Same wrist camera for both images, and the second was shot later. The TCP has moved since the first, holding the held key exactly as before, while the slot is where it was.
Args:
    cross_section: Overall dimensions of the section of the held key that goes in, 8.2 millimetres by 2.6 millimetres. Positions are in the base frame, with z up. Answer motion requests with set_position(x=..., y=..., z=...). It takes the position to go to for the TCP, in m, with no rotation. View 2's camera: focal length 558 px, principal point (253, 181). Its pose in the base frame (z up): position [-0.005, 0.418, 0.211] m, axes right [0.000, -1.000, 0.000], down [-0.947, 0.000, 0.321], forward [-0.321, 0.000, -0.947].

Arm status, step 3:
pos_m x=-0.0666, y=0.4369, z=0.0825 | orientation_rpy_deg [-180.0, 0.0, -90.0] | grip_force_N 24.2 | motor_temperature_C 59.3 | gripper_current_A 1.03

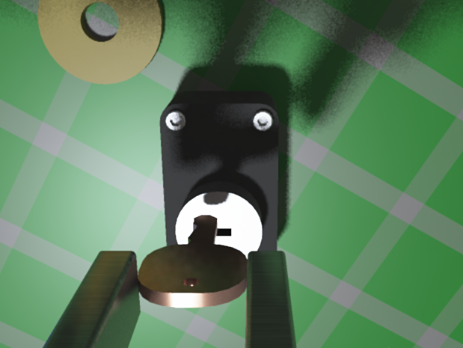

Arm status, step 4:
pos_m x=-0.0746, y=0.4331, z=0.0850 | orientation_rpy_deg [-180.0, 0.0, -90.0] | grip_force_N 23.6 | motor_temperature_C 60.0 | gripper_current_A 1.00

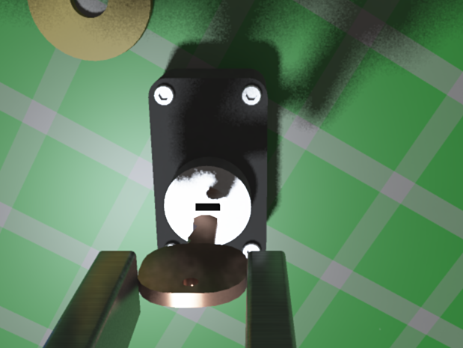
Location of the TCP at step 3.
x=-0.0666, y=0.4369, z=0.0825
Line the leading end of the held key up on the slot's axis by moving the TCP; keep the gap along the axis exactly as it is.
set_position(x=-0.0746, y=0.4332, z=0.0850)
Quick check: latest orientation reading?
[-180.0, 0.0, -90.0]
